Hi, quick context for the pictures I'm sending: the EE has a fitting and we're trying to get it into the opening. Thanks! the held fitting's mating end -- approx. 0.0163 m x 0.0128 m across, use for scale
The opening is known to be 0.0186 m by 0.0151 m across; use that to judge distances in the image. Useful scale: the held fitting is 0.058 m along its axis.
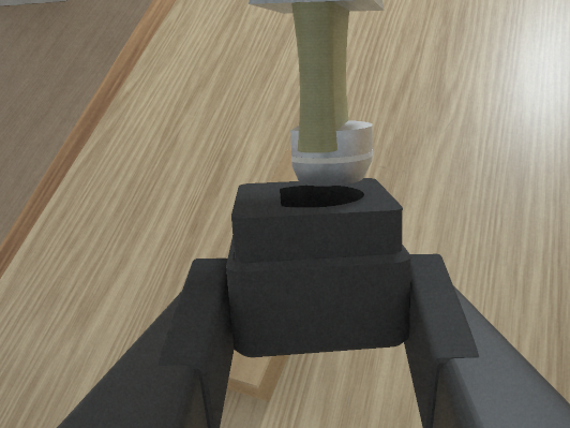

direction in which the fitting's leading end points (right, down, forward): [0.02, 0.94, 0.34]
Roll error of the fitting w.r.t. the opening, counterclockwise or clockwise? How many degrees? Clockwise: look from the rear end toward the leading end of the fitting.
15° clockwise
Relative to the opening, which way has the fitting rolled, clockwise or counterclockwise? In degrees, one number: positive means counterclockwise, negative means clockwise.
-15
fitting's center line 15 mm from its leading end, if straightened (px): (324, 90)
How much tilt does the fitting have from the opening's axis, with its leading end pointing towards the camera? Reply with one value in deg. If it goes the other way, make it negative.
-1
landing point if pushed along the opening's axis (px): (327, 194)
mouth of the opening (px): (312, 195)
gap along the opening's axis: 3 mm
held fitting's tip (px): (326, 178)
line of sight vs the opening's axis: 77°
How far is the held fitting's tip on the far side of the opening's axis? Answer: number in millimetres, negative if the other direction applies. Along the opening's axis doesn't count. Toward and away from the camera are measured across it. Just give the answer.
0
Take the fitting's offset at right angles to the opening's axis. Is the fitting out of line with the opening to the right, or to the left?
right
